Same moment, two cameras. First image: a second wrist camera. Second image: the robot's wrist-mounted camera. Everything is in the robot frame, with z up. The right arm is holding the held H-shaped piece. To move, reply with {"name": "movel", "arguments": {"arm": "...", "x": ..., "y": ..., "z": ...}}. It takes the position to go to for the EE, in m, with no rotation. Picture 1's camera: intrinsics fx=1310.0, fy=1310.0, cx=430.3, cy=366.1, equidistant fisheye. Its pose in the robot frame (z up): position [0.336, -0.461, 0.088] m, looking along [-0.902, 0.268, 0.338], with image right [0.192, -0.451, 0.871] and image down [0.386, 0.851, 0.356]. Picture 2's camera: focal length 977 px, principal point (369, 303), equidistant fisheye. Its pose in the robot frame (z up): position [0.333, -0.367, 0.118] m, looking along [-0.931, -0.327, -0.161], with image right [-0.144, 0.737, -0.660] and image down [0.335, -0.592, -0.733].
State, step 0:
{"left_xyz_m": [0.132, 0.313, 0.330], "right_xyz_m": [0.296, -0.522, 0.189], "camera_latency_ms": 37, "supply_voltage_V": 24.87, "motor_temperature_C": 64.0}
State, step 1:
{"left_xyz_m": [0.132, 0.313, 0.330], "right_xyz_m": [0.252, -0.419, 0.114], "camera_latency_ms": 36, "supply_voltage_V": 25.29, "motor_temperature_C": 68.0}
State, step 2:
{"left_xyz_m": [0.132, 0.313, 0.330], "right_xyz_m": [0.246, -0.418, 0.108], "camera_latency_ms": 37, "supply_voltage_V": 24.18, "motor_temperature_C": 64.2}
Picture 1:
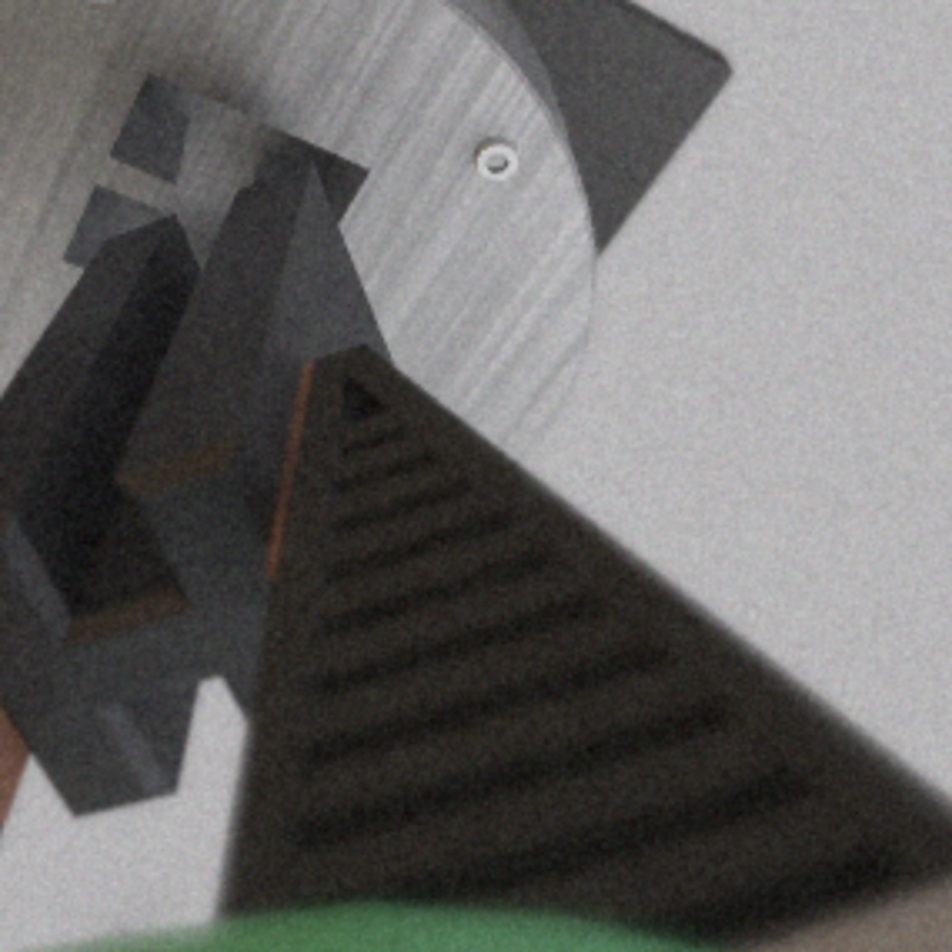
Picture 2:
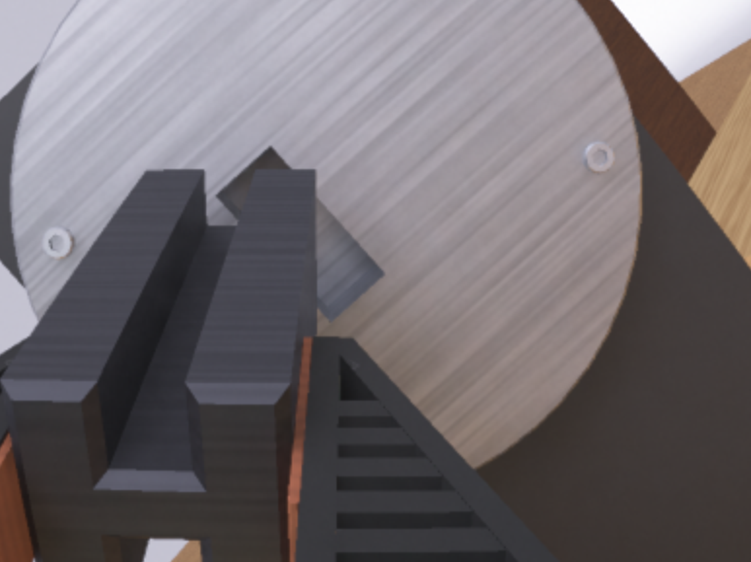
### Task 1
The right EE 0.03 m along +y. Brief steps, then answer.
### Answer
Now at [0.246, -0.418, 0.108]
Move by [0.000, 0.030, 0.000]
x: 0.246 + 0.000 = 0.246
y: -0.418 + 0.030 = -0.388
z: 0.108 + 0.000 = 0.108
=> {"name": "movel", "arguments": {"arm": "right", "x": 0.246, "y": -0.388, "z": 0.108}}
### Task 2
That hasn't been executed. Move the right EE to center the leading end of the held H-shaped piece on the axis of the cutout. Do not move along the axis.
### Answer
{"name": "movel", "arguments": {"arm": "right", "x": 0.246, "y": -0.418, "z": 0.102}}
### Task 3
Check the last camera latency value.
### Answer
37 ms
